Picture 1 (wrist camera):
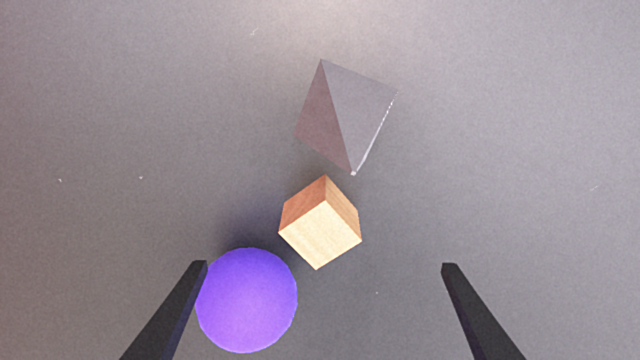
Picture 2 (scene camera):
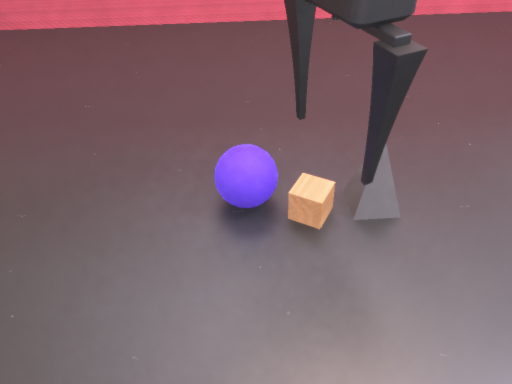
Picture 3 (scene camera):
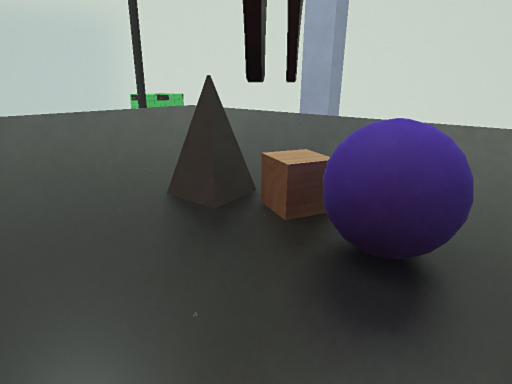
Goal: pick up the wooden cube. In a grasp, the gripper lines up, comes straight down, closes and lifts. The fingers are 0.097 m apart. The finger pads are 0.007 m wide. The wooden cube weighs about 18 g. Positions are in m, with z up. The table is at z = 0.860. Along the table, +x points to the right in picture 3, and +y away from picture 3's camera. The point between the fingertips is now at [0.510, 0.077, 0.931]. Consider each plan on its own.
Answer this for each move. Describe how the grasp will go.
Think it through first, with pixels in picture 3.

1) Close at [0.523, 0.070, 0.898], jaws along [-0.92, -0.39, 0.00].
Open fingertips: [215, 151] and [366, 140]
Their height above the table: 0.038 m
Way in: clear.
Between the pads: nothing. They close 0.007 m short of it.
Answer: The fingers miss it, and close on air.

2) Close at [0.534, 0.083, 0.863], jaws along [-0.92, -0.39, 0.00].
Open fingertips: [239, 206] and [371, 187]
Their height above the table: 0.003 m
Way in: clear.
The fingers overlap it by 0.028 m from their tips.
Width at the pads: 0.031 m
Once gripped, the pads press on it about 5° from head-on.
Weight: about 18 g
Center of mass: [296, 181], 0.006 m horizontally from the middle of where it's gripped
The pads can hold that.
Answer: It's held firmly, and lifts cleanly.
